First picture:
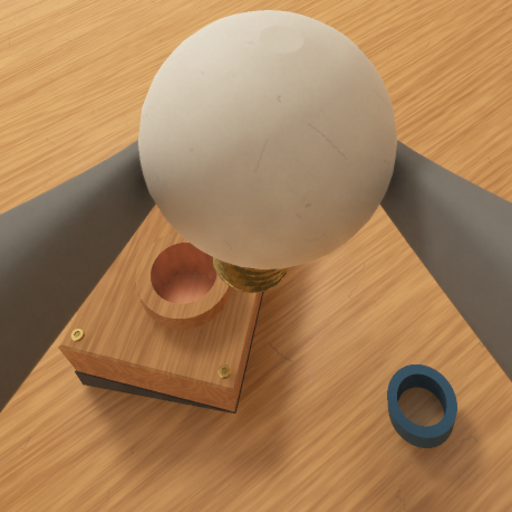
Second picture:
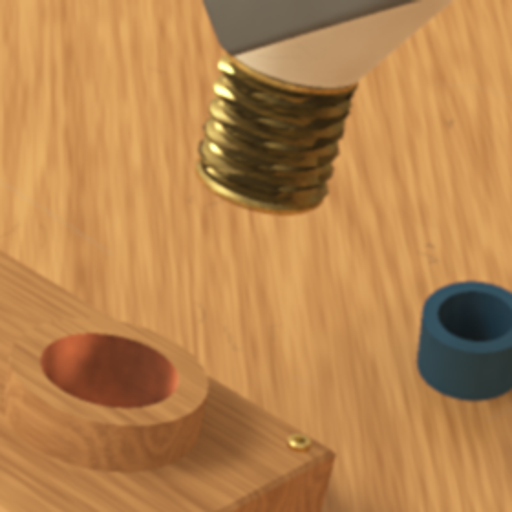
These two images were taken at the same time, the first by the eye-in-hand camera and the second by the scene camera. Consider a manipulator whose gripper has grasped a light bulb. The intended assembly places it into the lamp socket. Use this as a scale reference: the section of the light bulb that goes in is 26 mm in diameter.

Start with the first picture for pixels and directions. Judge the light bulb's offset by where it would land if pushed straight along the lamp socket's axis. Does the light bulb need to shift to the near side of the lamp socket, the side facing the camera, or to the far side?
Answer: far
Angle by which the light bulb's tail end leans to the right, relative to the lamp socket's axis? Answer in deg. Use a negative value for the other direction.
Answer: 1
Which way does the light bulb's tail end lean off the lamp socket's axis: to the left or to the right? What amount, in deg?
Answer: right, 1°
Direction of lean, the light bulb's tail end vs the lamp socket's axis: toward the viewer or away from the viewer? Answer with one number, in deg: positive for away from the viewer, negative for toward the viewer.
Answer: -2
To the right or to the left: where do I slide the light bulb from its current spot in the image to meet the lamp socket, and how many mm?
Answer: To the left, 24.5 mm
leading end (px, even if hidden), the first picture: (251, 257)
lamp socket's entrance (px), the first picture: (184, 271)
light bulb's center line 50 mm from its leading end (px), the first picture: (264, 164)
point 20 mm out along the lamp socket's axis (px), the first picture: (180, 246)
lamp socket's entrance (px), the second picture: (109, 369)
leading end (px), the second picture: (258, 184)
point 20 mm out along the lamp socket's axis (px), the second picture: (126, 276)
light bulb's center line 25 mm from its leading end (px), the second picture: (292, 60)
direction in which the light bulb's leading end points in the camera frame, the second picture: [-0.23, 0.79, 0.56]
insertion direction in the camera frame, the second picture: [-0.18, 0.80, 0.58]
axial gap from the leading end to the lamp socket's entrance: 34.1 mm
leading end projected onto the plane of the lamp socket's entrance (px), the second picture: (225, 341)
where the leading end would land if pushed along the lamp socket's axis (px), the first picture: (248, 300)
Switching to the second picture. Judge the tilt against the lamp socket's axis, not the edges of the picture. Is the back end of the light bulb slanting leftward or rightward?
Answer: It slants rightward.
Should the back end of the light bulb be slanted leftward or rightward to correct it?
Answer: It should be slanted leftward.
